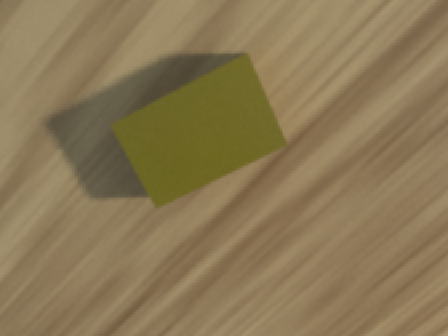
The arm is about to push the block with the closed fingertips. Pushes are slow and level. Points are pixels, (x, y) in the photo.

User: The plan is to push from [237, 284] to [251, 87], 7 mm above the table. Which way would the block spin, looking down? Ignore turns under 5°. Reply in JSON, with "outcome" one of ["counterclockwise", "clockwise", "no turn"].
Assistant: {"outcome": "counterclockwise"}
